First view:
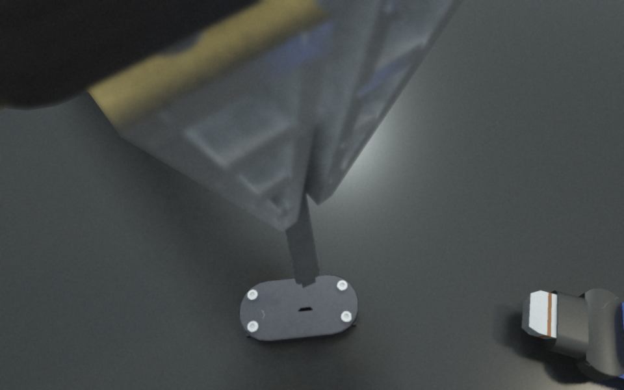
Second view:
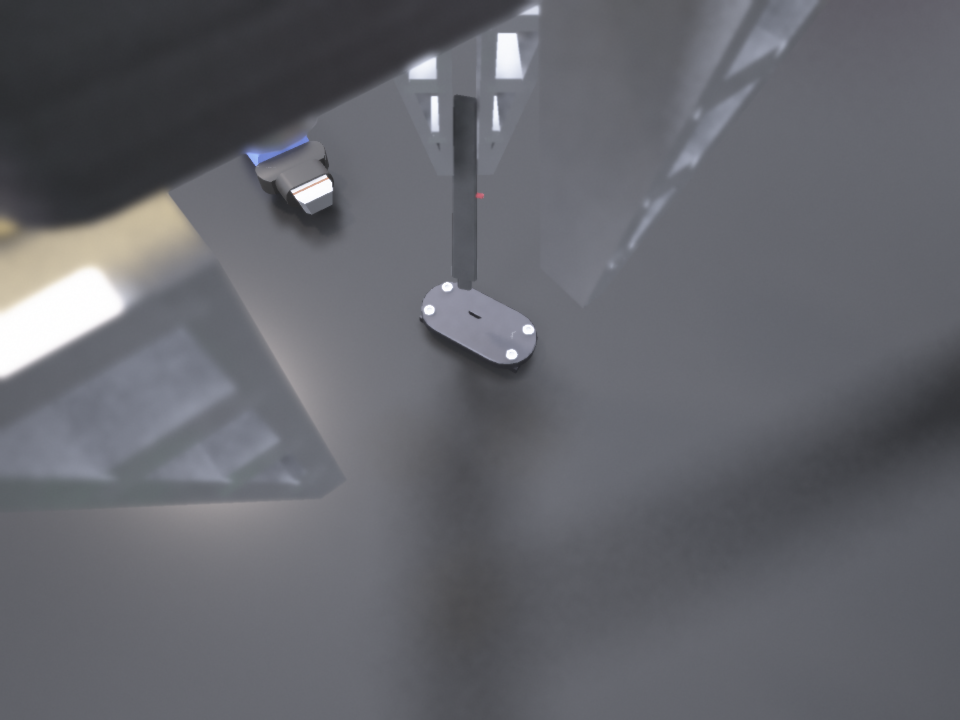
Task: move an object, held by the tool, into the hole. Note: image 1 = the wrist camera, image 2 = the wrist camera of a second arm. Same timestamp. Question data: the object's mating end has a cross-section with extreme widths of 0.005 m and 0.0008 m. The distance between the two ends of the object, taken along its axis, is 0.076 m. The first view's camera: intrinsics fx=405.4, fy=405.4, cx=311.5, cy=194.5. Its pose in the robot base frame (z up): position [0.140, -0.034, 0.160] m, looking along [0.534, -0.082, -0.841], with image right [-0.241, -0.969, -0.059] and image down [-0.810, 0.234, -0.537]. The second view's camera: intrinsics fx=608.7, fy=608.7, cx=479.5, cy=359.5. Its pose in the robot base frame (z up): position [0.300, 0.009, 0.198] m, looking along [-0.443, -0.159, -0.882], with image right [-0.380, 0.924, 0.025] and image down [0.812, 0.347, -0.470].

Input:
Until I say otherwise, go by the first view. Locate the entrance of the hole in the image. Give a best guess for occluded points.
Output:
[305, 309]
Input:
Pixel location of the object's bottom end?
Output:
[308, 284]
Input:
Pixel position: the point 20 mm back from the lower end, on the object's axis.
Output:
[304, 261]
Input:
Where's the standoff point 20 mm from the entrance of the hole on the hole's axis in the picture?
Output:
[301, 291]
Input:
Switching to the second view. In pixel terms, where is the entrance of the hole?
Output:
[474, 315]
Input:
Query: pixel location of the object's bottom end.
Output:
[464, 288]
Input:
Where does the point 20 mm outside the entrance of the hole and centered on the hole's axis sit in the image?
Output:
[475, 283]
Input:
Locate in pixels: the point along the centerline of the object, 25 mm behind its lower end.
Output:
[464, 241]
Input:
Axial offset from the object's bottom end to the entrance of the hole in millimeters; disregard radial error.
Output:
18.2 mm
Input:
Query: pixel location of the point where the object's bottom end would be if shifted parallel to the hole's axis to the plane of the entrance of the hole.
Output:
[464, 317]
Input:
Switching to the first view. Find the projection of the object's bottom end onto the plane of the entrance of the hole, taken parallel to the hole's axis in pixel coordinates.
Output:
[312, 301]
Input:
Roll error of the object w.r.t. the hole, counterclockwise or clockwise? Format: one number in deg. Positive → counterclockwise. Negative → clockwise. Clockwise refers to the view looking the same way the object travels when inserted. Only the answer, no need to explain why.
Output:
19
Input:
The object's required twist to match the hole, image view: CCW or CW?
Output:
CW
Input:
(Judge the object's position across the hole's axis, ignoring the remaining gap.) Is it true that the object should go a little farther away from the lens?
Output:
No
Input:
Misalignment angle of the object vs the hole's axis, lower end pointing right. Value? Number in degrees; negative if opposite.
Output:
0
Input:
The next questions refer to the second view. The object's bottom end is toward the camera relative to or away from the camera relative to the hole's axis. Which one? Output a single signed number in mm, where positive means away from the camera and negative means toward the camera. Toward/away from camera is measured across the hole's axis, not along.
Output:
-1.0
